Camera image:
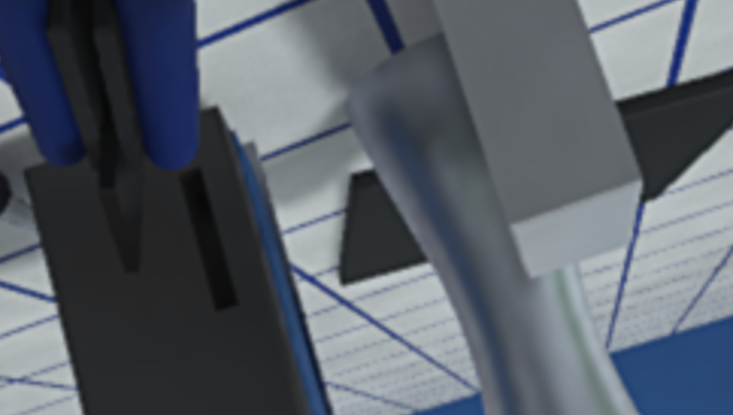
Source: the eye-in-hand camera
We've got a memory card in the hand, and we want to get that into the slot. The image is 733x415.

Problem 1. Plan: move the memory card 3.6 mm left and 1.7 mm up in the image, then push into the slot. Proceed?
No. That move goes the wrong way. Tilt the memory card's rear end 11° left and 3° down in the image, pivoting on its leading end. Twist it 16° counterclockwise, as seen from its rear end. Move the memory card 3.6 mm right and 1.7 mm up in the image. Then slide it straight in.
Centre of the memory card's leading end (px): (135, 192)
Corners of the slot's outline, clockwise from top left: (177, 173), (200, 166), (239, 304), (215, 312)
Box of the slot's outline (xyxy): [177, 166, 239, 312]
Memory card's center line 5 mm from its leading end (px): (132, 179)
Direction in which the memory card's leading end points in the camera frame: [-0.05, 0.19, 0.98]
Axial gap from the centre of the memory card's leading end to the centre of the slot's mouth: 32.4 mm
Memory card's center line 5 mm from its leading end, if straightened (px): (125, 181)
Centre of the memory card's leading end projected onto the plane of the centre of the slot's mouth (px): (187, 248)
